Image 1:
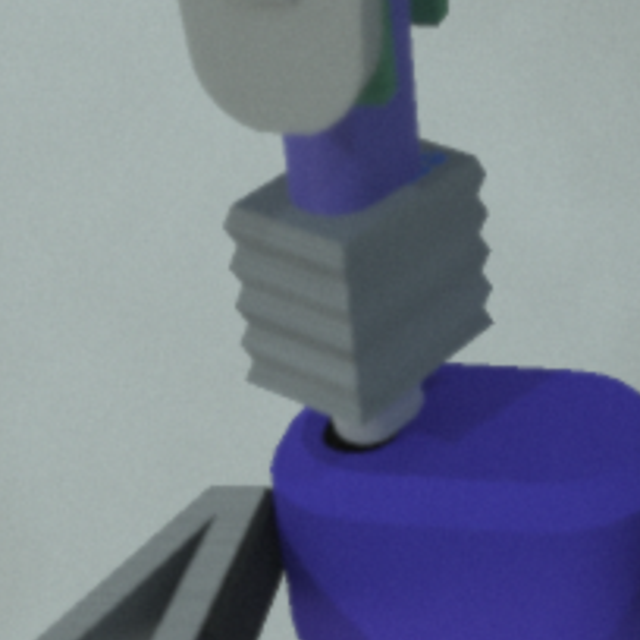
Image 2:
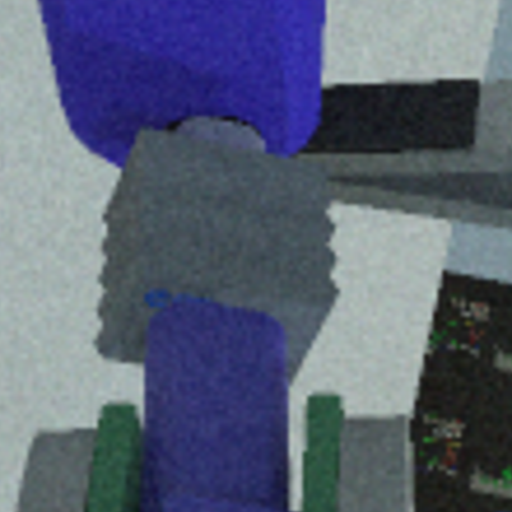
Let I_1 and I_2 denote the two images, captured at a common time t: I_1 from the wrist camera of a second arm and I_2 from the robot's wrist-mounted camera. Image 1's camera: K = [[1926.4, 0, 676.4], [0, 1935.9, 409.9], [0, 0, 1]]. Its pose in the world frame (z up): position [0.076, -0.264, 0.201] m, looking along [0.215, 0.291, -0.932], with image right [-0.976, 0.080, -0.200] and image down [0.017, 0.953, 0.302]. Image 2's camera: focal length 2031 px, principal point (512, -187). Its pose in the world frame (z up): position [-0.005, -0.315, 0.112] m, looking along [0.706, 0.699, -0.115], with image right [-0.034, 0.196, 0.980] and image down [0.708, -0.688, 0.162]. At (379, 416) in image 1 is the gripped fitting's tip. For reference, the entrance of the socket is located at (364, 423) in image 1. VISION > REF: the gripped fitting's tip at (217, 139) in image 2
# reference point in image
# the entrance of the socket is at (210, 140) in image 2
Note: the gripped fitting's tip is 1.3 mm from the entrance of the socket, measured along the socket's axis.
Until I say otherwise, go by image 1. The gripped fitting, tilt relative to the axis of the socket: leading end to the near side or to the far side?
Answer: Far side
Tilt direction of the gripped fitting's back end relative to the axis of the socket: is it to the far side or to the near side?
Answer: Near side
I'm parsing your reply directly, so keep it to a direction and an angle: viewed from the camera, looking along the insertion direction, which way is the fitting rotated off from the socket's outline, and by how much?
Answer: clockwise 24°
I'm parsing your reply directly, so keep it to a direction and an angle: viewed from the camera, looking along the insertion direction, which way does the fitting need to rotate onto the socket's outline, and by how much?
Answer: counterclockwise 24°
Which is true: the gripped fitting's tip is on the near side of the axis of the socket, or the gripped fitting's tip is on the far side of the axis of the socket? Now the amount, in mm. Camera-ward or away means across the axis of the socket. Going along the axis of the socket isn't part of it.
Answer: Near side, 1 mm
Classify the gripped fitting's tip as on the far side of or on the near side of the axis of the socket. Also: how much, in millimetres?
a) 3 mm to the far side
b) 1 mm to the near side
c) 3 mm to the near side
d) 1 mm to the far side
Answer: b
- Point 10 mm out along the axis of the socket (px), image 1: (351, 302)
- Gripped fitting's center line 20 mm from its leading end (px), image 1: (355, 171)
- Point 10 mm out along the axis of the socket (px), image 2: (200, 238)
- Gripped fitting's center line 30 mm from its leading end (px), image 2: (216, 460)
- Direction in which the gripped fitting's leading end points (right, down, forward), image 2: [-0.11, -0.59, 0.80]
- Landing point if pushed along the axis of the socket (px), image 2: (218, 128)
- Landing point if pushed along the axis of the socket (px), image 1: (380, 430)
